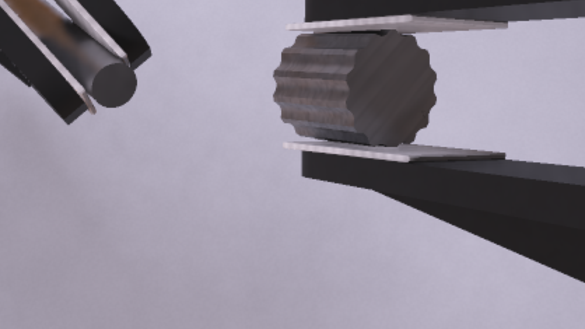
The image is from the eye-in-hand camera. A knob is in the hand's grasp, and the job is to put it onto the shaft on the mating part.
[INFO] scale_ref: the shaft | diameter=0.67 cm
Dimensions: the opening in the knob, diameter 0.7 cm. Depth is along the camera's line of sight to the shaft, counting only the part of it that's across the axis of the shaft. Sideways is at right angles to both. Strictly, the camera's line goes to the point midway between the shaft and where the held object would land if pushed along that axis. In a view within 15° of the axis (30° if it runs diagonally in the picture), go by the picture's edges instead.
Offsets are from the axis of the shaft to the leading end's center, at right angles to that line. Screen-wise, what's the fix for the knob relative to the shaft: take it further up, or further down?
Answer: Take it further down on the screen.
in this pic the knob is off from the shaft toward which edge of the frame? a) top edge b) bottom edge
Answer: a
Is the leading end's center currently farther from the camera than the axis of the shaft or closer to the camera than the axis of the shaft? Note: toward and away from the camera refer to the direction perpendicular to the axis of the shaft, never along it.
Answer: Farther
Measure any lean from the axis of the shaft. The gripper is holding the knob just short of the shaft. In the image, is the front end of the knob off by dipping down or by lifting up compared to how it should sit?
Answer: down
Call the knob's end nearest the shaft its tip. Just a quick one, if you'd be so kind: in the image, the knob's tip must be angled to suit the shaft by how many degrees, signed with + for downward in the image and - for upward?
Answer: -15.0°
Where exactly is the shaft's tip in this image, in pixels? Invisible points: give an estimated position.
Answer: [114, 85]
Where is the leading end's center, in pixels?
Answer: [318, 84]
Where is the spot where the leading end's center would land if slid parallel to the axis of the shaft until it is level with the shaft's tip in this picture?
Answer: [309, 79]
